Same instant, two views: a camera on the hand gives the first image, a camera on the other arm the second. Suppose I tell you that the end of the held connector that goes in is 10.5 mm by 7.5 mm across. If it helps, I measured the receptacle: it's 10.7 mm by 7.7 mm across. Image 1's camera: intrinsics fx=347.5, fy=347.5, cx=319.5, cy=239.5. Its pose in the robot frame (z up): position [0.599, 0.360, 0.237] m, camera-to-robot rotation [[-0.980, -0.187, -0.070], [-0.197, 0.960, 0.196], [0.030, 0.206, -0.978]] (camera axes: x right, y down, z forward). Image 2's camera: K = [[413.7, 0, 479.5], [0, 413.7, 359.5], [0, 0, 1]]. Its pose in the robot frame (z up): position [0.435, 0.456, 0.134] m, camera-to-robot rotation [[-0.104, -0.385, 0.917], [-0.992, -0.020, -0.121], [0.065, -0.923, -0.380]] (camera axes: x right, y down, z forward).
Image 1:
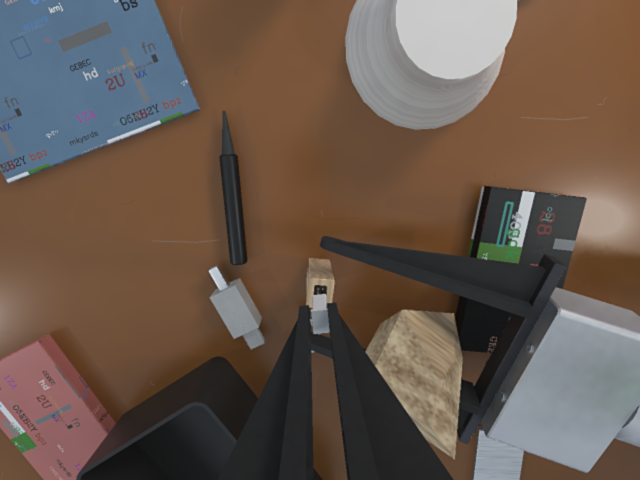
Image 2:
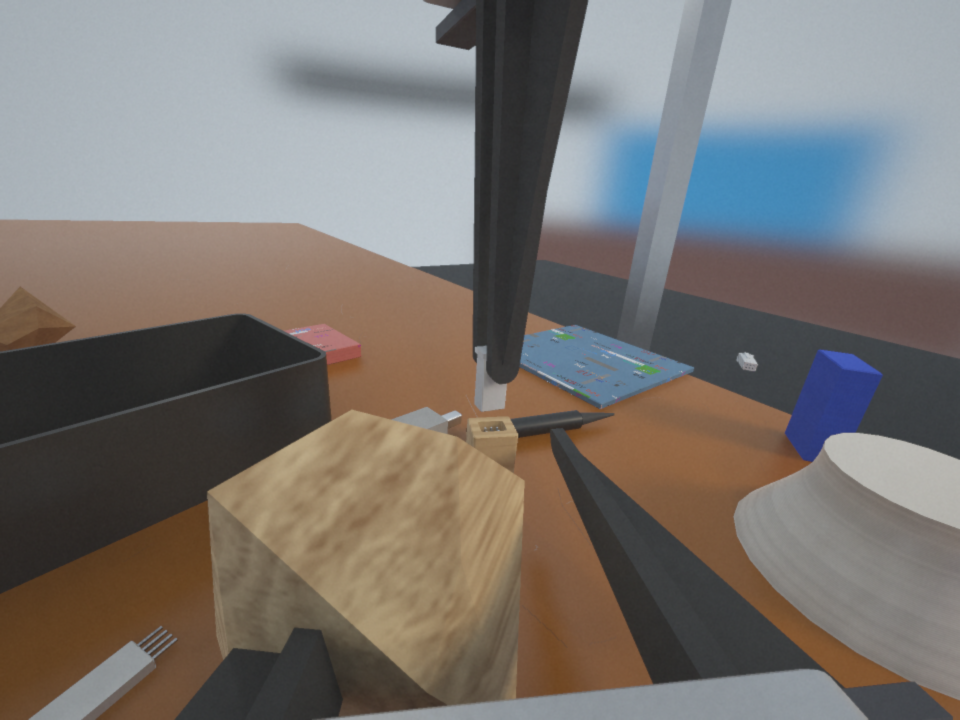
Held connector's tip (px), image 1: (320, 303)
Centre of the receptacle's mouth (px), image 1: (320, 294)
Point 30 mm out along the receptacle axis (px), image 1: (321, 315)
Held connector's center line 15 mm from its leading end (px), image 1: (320, 314)
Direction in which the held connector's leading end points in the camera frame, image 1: [0.00, -0.20, 0.98]
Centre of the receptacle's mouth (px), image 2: (492, 426)
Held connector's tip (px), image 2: (489, 406)
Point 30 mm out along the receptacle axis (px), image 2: (498, 358)
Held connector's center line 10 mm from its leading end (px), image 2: (491, 383)
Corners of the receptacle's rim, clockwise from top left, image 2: (477, 421), (502, 420), (507, 430), (481, 431)
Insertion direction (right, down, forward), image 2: [-0.07, 0.92, 0.38]
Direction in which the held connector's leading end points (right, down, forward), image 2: [-0.06, 0.93, 0.35]
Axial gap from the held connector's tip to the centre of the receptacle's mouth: 0.009 m
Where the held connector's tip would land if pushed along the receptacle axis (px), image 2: (487, 426)
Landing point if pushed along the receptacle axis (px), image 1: (319, 297)
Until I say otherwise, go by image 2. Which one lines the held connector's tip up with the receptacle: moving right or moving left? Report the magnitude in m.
0.002 m right
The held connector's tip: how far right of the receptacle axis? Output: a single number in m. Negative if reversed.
-0.002
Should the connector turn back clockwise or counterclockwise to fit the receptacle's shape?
clockwise
